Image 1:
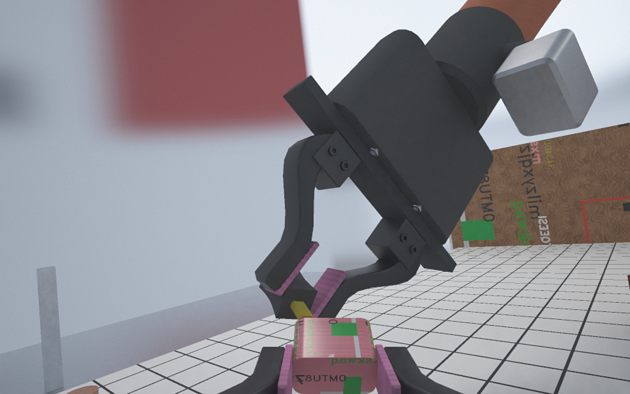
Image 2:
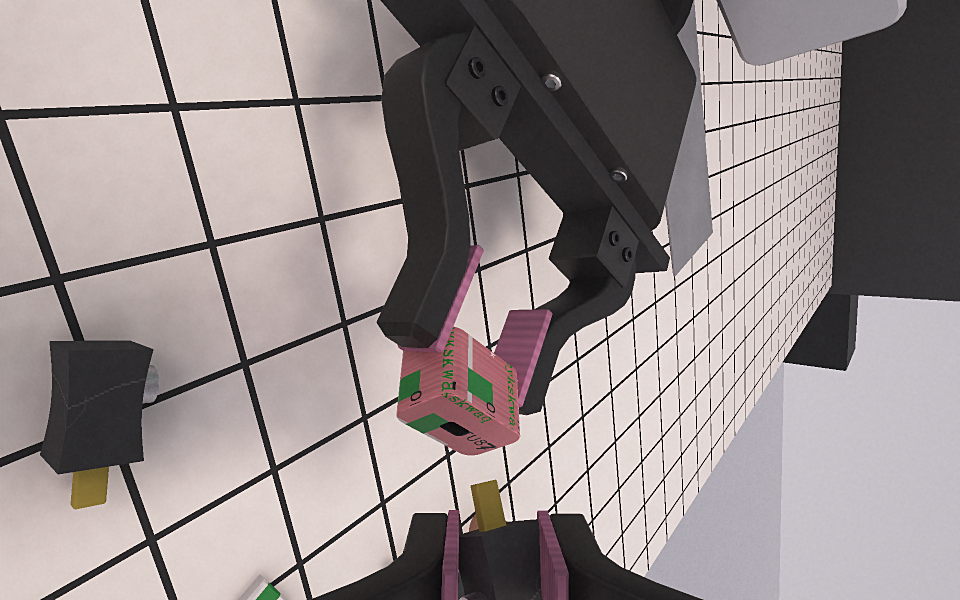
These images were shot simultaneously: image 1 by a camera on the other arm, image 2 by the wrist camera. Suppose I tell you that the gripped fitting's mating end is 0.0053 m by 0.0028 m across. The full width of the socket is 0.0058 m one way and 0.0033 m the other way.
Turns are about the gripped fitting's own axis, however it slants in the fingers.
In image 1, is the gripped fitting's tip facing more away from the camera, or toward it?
Toward

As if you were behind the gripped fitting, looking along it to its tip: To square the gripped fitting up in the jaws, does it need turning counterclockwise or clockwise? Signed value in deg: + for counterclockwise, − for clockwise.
30
